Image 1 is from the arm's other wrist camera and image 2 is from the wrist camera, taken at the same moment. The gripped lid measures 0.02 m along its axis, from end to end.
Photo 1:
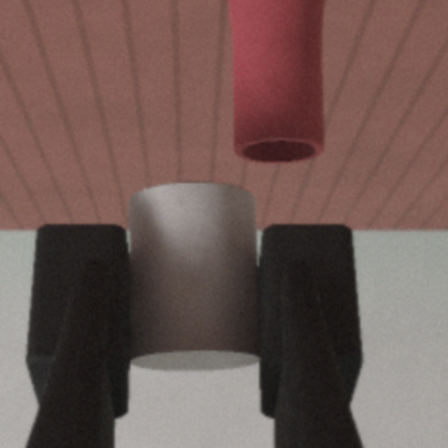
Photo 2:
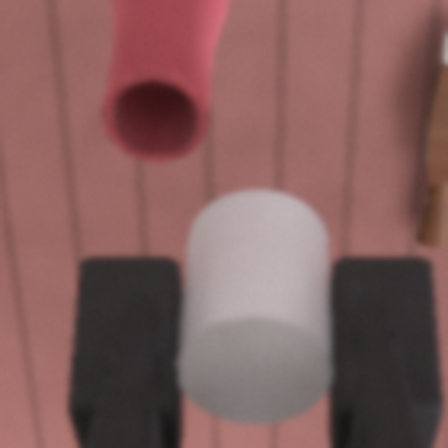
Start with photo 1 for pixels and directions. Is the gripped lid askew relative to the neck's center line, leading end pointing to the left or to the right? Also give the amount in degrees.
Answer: Left, 1°

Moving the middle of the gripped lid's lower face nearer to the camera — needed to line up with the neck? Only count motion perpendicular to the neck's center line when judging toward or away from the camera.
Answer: No

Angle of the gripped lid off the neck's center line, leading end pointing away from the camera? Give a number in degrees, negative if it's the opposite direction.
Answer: 2

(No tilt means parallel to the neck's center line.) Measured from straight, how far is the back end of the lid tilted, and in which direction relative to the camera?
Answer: 2°, toward the camera

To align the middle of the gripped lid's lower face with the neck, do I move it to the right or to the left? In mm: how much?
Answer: Right, 10.9 mm

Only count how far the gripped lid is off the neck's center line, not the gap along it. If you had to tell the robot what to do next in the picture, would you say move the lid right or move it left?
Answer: I'd say move it right.
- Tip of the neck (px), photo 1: (279, 151)
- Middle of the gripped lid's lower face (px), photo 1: (192, 199)
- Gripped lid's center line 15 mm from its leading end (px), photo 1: (194, 322)
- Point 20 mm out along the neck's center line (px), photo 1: (281, 303)
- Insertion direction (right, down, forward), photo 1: [0.00, -0.98, 0.20]
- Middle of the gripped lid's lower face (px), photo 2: (258, 243)
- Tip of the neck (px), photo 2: (155, 119)
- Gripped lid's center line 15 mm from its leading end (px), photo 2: (255, 340)
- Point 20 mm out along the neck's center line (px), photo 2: (142, 229)
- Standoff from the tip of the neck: 9.0 mm
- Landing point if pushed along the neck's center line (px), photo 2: (258, 194)
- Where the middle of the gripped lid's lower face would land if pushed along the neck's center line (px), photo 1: (192, 127)
